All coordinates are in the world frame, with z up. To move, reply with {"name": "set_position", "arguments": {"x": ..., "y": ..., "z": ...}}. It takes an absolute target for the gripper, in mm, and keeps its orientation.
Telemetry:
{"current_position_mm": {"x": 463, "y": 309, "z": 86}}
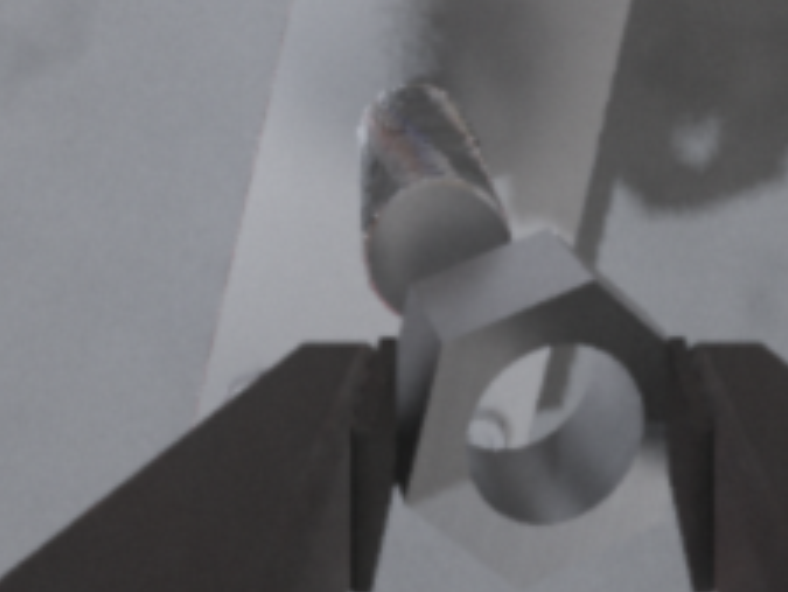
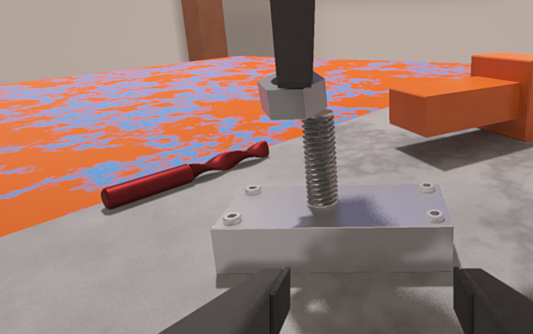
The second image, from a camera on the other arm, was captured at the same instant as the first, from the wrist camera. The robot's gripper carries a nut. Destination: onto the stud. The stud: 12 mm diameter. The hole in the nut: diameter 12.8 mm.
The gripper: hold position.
{"name": "set_position", "arguments": {"x": 463, "y": 309, "z": 86}}
